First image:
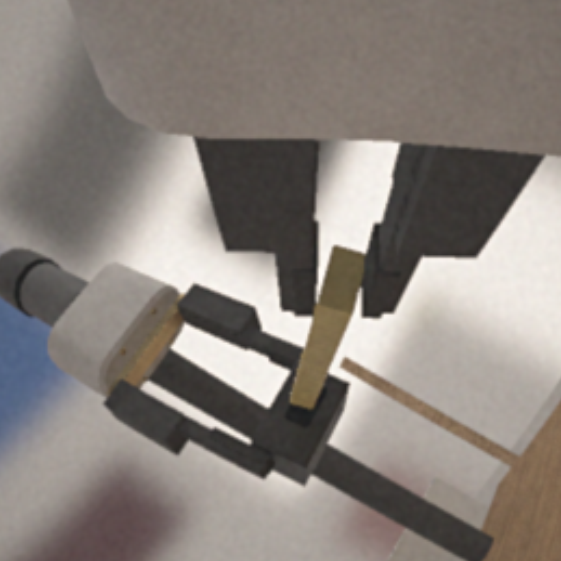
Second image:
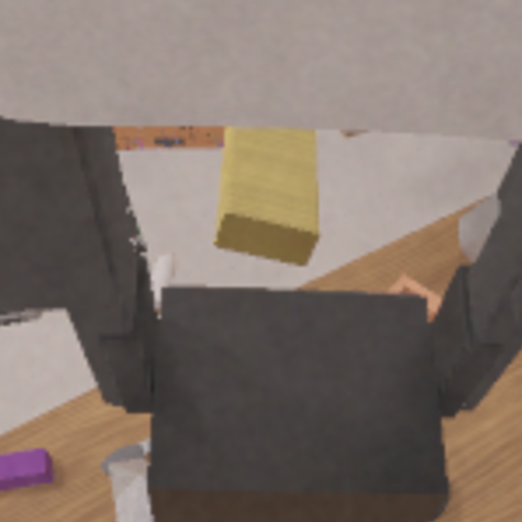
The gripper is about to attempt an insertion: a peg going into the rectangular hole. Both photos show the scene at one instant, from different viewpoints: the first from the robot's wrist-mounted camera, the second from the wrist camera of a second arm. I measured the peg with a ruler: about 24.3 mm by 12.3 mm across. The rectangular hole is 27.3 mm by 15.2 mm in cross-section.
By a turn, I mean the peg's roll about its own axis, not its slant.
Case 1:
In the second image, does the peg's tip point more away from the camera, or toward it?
Toward

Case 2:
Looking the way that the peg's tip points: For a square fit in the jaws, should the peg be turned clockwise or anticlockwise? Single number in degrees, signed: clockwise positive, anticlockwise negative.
-13
